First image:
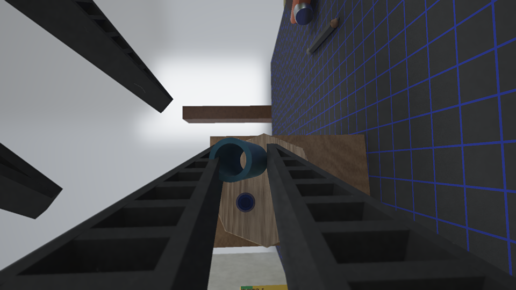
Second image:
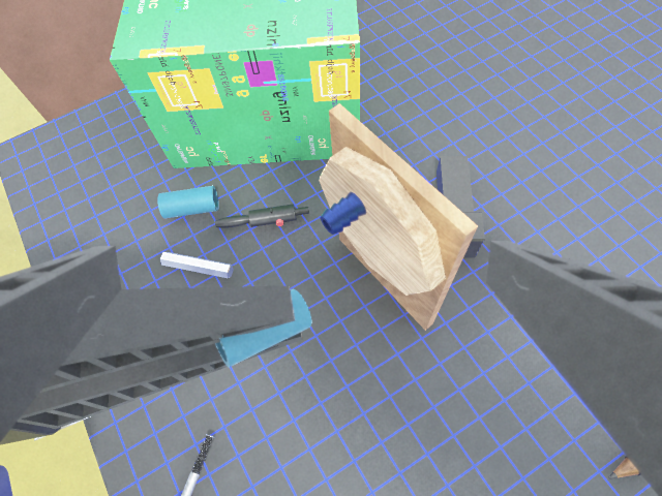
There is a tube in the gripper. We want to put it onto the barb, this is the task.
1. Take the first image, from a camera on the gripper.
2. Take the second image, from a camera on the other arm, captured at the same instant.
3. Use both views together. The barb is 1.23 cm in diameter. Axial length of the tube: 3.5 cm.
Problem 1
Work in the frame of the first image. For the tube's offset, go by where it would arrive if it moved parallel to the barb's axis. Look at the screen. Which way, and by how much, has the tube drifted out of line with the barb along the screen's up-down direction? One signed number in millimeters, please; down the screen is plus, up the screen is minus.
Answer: -22 mm

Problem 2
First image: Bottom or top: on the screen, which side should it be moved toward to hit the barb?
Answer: bottom

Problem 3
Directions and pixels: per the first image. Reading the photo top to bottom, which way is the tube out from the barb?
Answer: Toward the top

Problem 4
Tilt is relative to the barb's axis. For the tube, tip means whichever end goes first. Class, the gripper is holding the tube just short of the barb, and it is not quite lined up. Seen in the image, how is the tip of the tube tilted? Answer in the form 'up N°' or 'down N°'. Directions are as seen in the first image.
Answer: up 8°

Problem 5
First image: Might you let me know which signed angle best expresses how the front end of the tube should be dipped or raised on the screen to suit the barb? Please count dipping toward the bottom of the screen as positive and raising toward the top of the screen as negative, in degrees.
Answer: +8°

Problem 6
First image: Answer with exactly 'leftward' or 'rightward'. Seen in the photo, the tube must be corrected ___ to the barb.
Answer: leftward

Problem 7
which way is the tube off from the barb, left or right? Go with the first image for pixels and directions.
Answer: right

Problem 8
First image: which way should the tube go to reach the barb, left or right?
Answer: left

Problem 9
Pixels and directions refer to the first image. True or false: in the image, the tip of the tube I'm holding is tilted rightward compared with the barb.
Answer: True
